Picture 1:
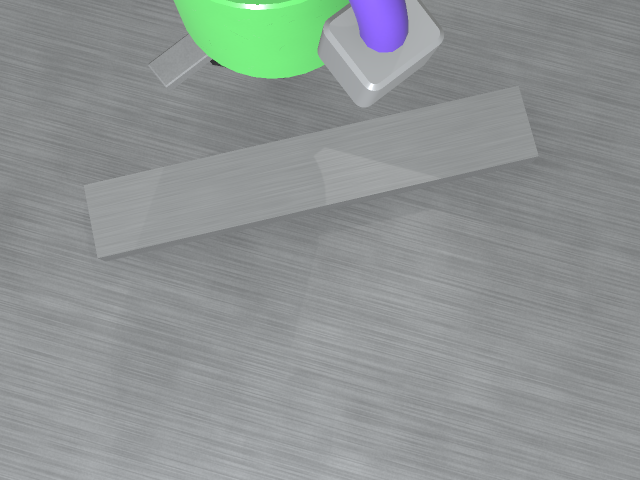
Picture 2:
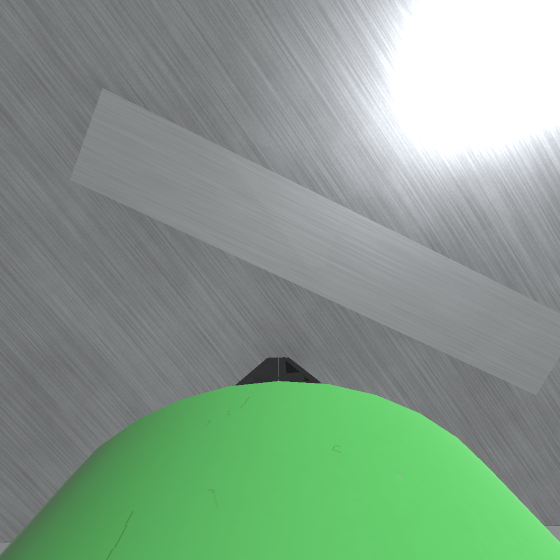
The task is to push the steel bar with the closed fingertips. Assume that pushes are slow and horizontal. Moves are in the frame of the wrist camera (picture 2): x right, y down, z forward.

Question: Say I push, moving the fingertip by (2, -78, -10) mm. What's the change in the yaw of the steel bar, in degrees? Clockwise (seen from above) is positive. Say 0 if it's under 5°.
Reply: 22

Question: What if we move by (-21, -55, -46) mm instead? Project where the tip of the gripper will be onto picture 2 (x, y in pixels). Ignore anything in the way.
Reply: (192, 210)
